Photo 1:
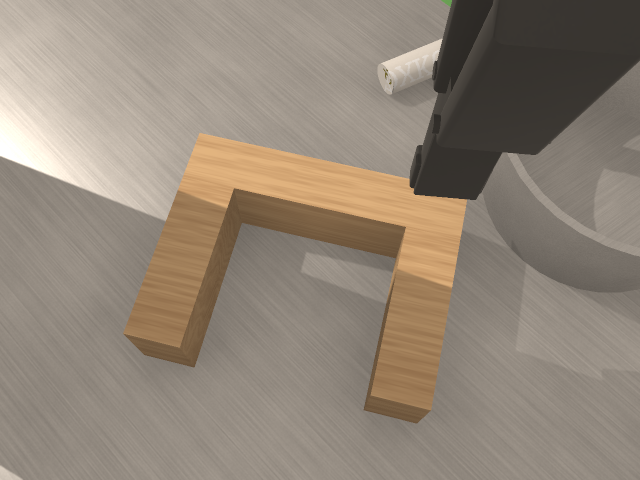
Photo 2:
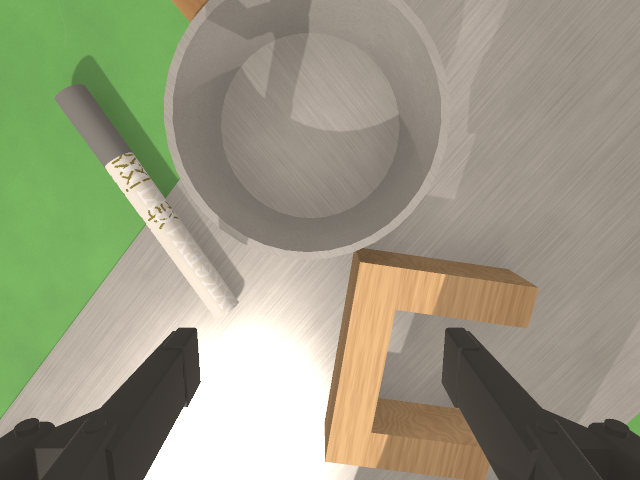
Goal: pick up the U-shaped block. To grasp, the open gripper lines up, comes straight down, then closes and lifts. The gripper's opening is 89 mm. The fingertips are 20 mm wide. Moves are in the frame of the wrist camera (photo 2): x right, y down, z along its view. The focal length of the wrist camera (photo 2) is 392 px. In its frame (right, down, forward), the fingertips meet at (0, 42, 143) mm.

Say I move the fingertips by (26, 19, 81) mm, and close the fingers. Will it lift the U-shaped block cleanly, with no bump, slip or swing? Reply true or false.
true

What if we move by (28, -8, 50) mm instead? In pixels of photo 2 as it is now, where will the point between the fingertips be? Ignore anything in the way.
(377, 309)

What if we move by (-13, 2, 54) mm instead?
(294, 328)

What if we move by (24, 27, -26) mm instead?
(400, 472)

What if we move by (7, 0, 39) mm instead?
(336, 331)
